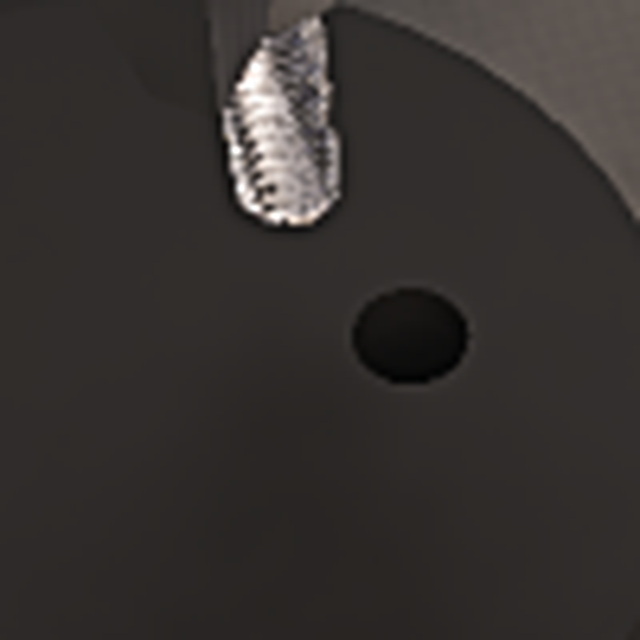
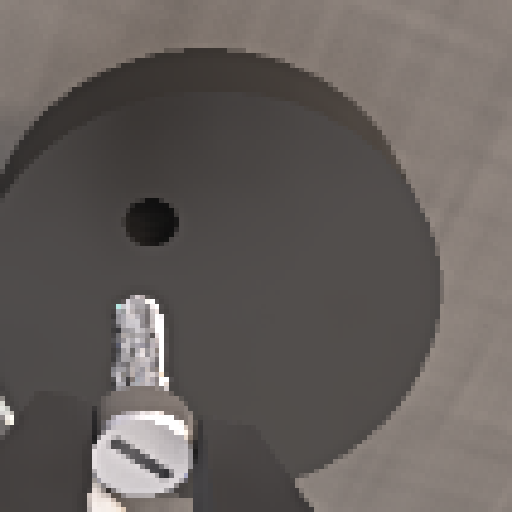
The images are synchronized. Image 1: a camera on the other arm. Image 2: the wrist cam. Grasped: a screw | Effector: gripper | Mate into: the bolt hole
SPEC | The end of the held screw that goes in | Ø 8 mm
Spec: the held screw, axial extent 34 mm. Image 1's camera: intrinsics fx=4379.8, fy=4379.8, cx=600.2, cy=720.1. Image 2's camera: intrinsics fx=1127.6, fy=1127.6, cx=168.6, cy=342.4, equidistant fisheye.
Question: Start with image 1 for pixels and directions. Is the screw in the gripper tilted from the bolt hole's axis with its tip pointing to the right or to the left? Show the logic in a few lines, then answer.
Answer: Tip at (289, 185)
10 mm back along its center line: (277, 104)
If it were straight, that would be at (284, 103)
The difference has a component of 7.4 px to the left
At about 13.75 px/mm, that's 7.4 / 13.75 = 0.5 mm
Its back end leans asin(0.5 / 10) = 3° that way, so its tip points to the right
Final answer: right

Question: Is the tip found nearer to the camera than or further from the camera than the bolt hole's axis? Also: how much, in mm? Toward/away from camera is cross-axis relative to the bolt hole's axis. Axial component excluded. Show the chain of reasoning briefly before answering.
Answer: Image 1: tip at (289, 185), bolt hole at (410, 336)
Image 2: tip at (137, 316), bolt hole at (151, 223)
Let g be the gap along the axis, d the offset away from image 1's camera, and s the offset to the right in image 1
s ≈ -8.8 mm
In image 1 it looks 11.4 mm out along the axis: 0.57 g + 0.82 d + 0.02 s = 11.4
In image 2 it looks -2.4 mm across the axis (right is positive): -0.98 d - 0.22 s = -2.4
Solving: g = 13.9 mm, d = 4.4 mm
Final answer: 4.4 mm further
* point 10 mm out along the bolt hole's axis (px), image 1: (409, 260)
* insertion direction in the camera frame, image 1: [-0.03, 0.49, 0.87]
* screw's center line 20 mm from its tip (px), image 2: (139, 394)
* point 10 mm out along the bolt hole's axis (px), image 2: (151, 251)
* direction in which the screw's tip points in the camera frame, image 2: [-0.04, -0.58, 0.81]
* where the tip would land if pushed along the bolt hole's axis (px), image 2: (137, 273)
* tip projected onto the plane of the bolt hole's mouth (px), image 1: (295, 293)
